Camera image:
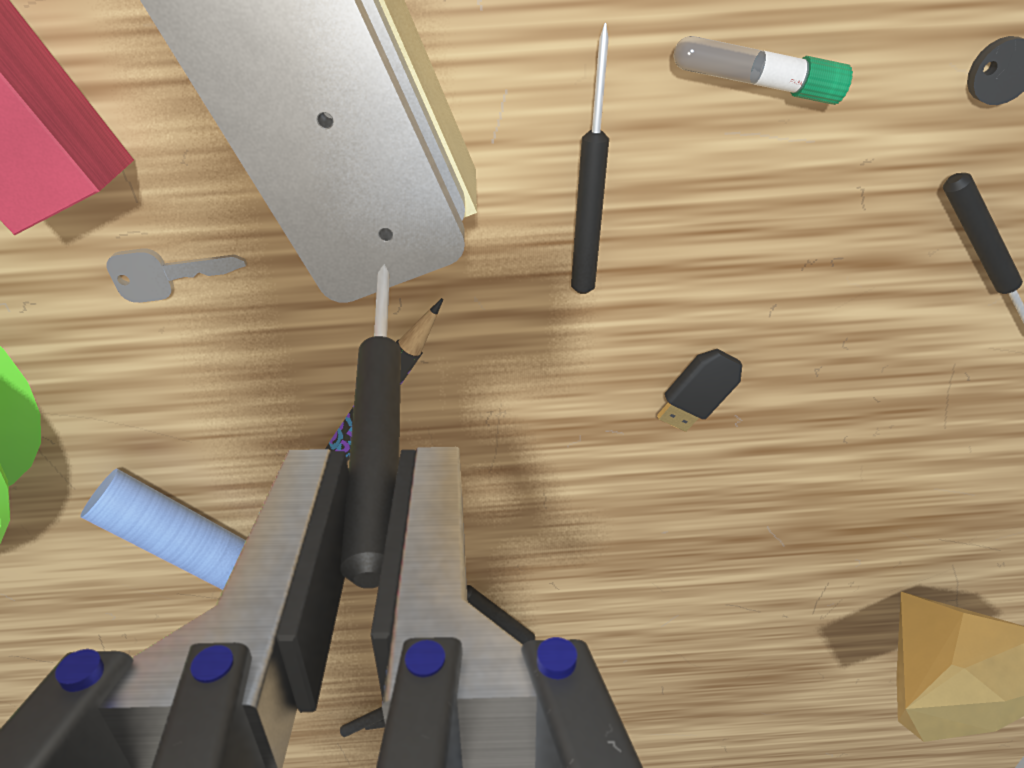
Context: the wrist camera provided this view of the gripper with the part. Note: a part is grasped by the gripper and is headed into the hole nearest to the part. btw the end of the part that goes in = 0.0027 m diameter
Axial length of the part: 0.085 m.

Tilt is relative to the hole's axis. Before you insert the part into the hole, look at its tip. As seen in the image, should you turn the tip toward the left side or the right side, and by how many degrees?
The right side, 5 degrees
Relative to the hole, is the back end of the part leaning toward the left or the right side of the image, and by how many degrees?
Toward the right side, 5 degrees
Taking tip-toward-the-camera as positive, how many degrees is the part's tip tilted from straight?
5 degrees
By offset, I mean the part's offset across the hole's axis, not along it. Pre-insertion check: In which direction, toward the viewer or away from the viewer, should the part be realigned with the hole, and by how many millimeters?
Toward the viewer, 4.0 mm
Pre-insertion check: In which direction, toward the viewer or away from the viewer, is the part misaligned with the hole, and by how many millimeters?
Away from the viewer, 4.0 mm
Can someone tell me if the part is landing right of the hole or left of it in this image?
It's landing right of it.
